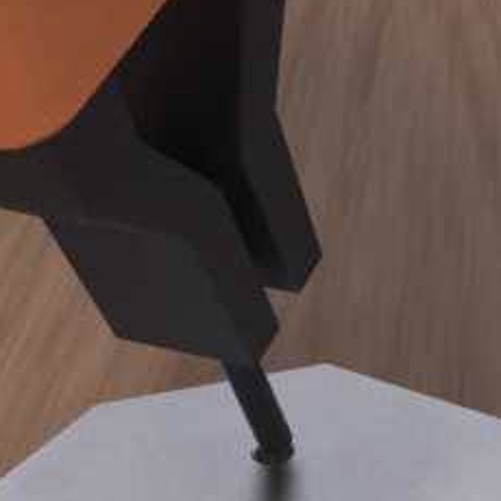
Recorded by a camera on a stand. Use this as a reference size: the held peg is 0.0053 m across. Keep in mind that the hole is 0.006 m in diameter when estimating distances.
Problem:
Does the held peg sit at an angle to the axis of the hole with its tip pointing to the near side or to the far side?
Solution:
far side
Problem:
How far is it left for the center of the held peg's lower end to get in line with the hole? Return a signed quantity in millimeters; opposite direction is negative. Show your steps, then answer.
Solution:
Tip at (275, 440), hole at (273, 451)
Gap along the axis ≈ 2.2 mm
Pushed straight in, it lands at (277, 452)
Its miss has a component of 3.7 px right
Scale that way ≈ 6.68 px/mm
Offset = 3.7 / 6.68 = 0.6 mm
Answer: +0.6
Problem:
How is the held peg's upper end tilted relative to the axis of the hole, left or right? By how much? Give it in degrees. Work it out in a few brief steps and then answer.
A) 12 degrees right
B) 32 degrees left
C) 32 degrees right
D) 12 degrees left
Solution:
Tip at (275, 440)
10 mm back along its center line: (256, 397)
If it were straight, that would be at (268, 383)
The difference has a component of 14.3 px left
At about 6.84 px/mm, that's 14.3 / 6.84 = 2.1 mm
Its upper end leans asin(2.1 / 10) = 12° that way, so its tip points right
Answer: D
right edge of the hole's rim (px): (292, 448)
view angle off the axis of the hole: 54 degrees
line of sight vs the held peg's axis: 42 degrees
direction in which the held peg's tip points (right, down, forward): [0.26, 0.78, 0.57]
